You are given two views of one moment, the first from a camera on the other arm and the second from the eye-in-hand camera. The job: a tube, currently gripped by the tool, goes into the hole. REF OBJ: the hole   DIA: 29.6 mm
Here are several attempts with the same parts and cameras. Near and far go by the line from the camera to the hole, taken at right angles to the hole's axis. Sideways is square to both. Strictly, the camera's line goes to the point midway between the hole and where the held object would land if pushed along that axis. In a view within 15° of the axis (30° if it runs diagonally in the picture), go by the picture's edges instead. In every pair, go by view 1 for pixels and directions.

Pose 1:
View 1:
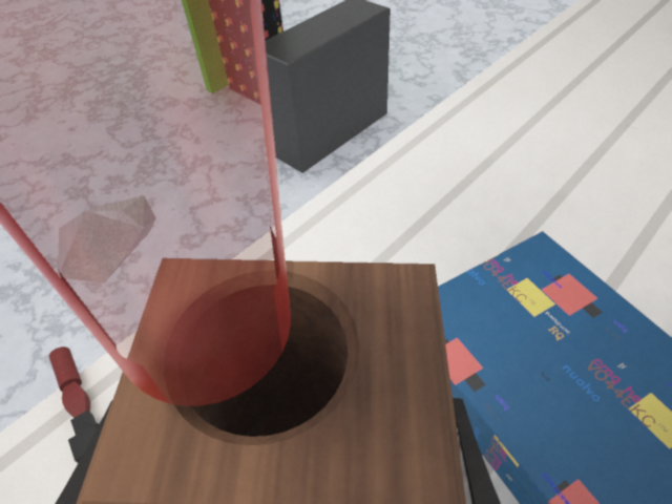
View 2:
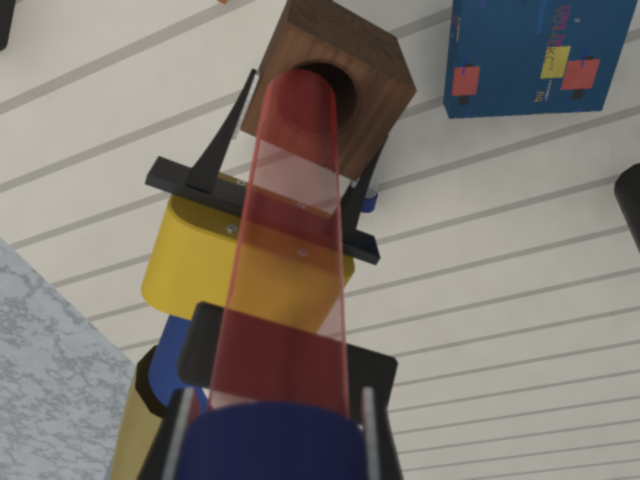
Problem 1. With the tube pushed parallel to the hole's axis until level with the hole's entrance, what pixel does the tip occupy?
(216, 348)
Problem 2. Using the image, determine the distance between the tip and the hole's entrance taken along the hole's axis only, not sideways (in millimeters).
7.9 mm

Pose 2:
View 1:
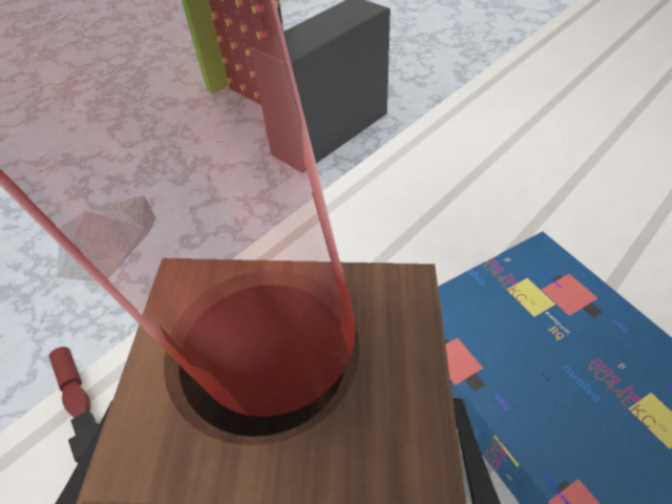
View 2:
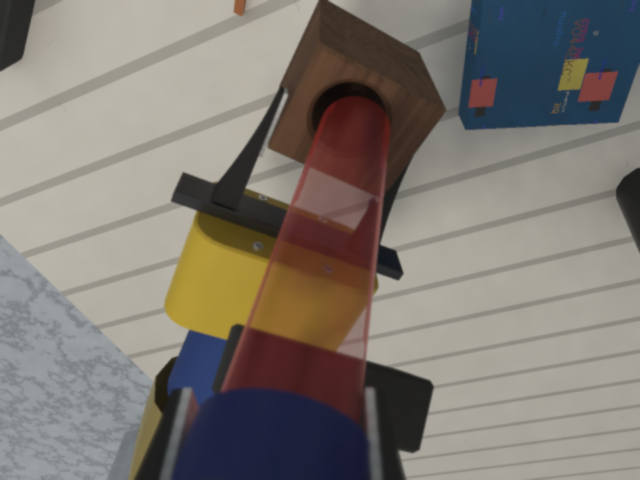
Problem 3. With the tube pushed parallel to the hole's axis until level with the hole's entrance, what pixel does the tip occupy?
(277, 348)
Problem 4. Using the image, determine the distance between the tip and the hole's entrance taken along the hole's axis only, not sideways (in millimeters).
3.9 mm

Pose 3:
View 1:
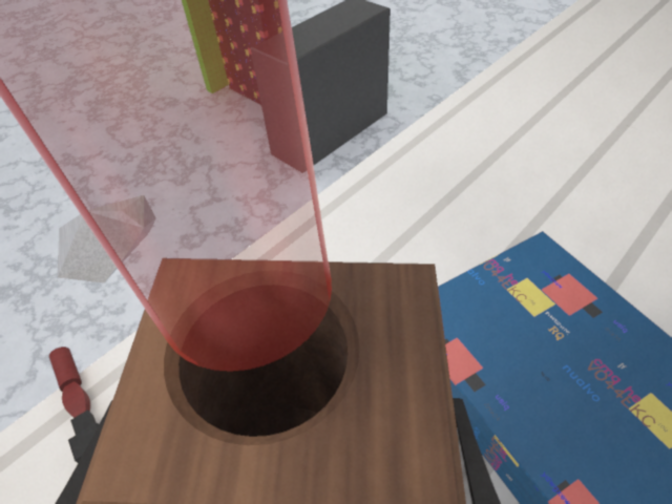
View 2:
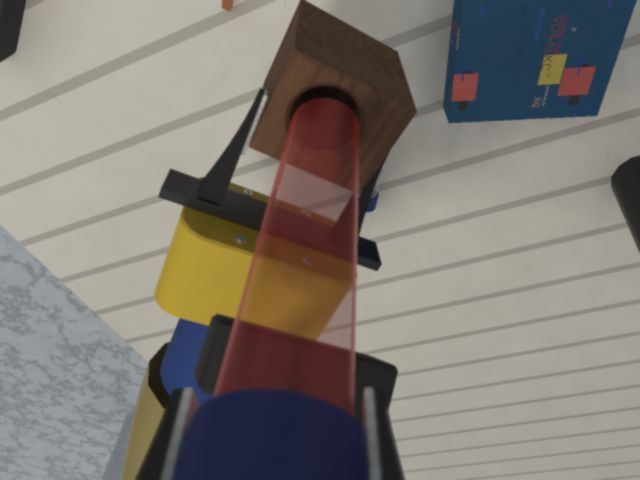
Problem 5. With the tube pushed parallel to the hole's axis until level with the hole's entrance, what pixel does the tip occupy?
(257, 334)
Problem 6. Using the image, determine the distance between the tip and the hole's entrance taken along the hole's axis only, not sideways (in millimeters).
11.7 mm

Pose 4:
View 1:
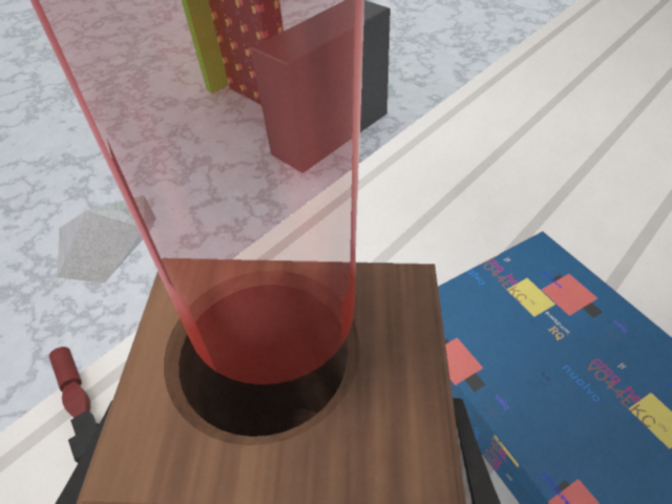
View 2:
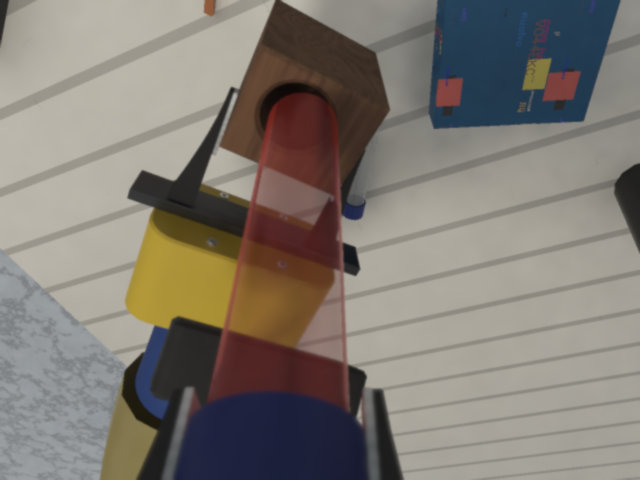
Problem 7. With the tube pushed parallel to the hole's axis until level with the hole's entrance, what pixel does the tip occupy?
(276, 333)
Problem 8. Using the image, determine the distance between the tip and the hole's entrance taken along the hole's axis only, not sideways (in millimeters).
7.3 mm

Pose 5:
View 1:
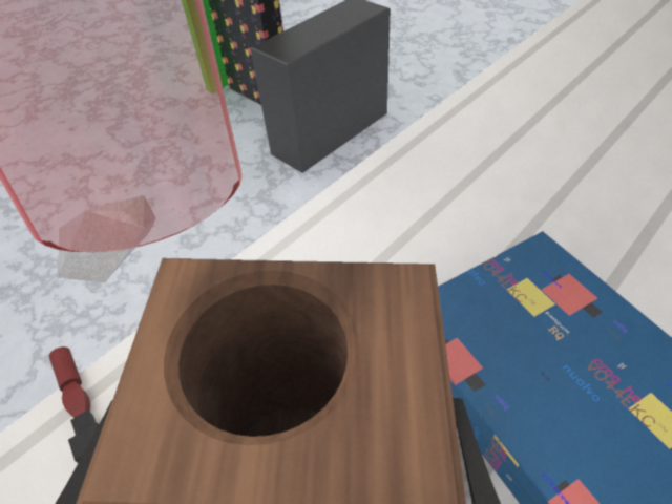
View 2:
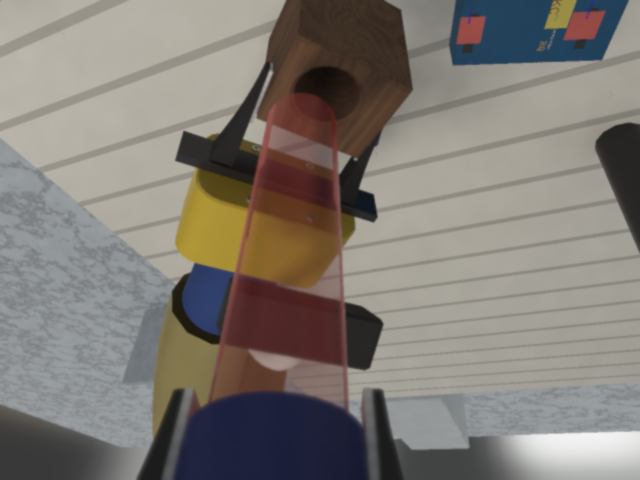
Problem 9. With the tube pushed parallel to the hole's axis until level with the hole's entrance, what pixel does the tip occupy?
(194, 320)
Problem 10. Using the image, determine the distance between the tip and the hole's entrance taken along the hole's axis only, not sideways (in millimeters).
30.1 mm

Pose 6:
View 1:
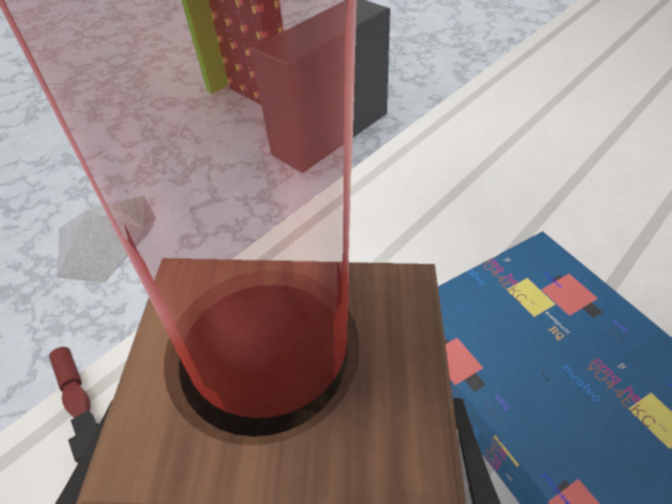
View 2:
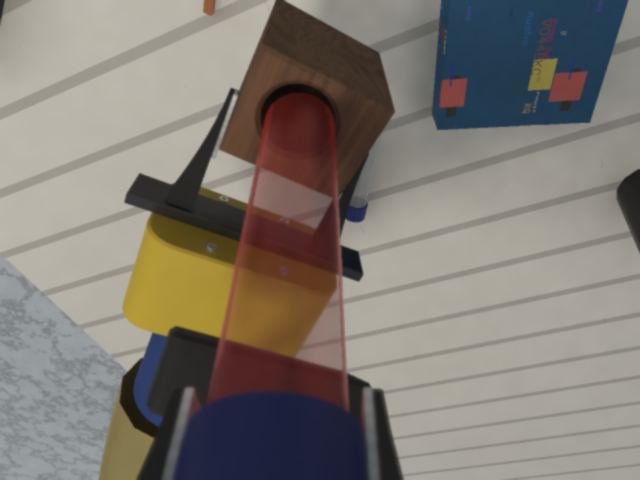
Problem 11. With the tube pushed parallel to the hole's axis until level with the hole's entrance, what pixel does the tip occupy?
(268, 346)
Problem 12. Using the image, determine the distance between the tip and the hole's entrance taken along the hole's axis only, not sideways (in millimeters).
1.5 mm
